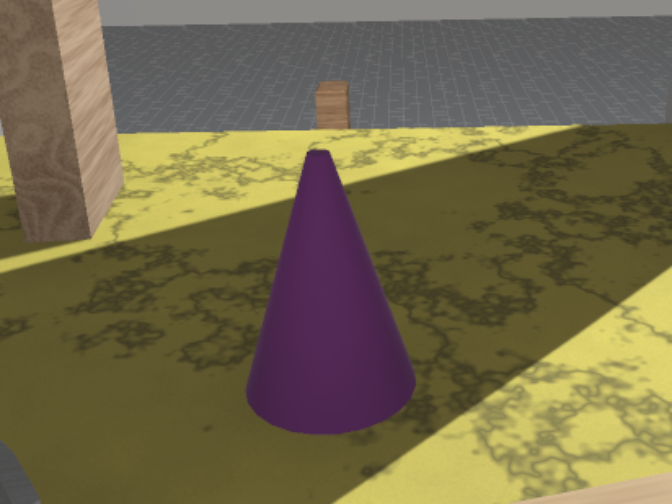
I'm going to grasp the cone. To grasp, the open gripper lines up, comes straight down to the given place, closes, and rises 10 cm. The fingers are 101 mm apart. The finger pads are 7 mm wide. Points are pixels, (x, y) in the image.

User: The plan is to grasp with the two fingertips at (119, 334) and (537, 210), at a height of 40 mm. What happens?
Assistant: The fingers miss it, and close on air.
